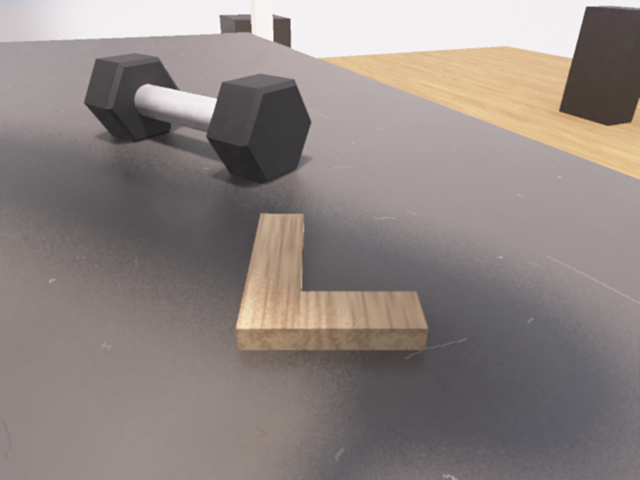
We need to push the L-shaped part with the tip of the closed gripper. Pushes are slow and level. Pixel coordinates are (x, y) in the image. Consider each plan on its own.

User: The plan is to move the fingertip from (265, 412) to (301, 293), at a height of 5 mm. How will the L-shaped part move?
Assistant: It slides along with almost no turn.

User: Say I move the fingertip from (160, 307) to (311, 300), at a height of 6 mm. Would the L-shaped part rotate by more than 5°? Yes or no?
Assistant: Yes

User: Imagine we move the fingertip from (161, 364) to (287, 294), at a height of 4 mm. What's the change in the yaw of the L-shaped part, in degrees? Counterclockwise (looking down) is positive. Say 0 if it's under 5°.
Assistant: 23
